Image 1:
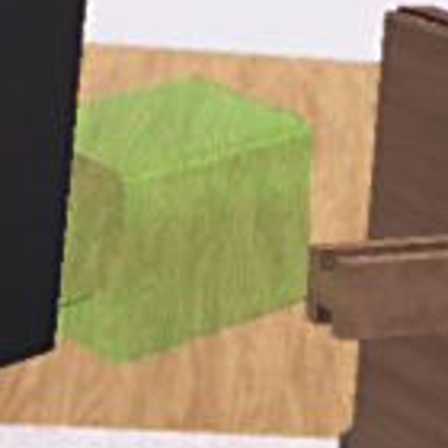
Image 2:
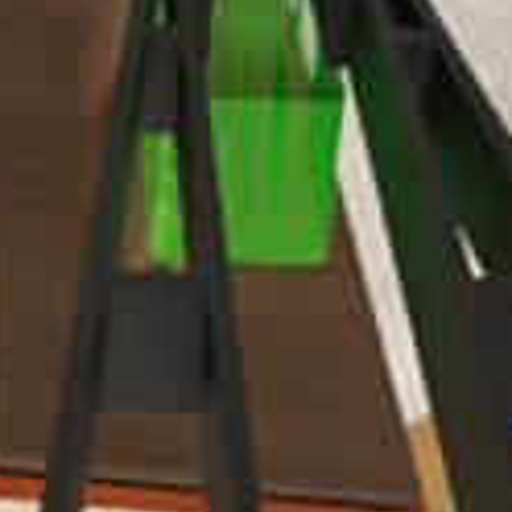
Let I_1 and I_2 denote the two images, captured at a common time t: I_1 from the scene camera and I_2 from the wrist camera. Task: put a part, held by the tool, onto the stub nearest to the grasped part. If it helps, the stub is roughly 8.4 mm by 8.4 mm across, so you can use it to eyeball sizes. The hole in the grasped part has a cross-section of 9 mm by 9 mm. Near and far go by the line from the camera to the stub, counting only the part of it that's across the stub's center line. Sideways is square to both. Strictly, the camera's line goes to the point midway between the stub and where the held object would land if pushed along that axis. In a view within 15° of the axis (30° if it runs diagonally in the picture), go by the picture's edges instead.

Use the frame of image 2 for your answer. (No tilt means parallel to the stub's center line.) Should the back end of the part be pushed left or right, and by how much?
Right, 17°
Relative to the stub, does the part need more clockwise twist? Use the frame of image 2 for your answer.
No.
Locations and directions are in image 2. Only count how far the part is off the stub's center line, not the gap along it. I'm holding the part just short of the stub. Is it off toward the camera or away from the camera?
It's off toward the camera.
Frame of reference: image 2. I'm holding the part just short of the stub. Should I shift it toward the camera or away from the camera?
I should shift it away from the camera.
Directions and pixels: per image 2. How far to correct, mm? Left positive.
6 mm
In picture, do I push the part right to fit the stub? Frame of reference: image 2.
No
